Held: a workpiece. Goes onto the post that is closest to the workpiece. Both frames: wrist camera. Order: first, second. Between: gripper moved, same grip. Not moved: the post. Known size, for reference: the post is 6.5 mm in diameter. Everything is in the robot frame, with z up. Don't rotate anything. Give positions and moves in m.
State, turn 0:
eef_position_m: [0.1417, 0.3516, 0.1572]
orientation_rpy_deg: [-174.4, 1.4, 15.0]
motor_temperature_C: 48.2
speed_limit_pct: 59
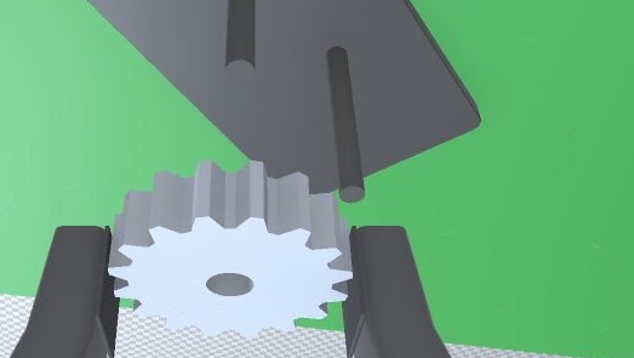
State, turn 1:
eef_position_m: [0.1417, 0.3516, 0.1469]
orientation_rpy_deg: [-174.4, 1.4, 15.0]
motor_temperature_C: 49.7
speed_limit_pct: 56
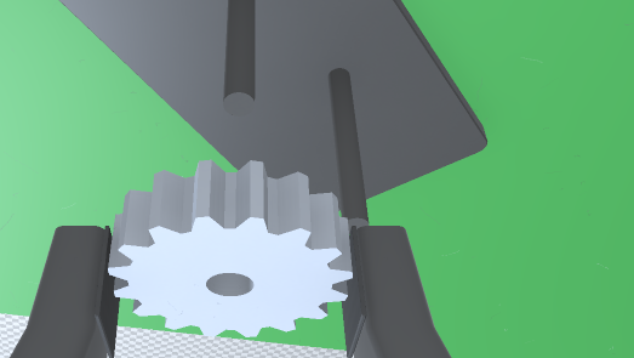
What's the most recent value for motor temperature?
49.7 C
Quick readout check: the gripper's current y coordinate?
0.3516
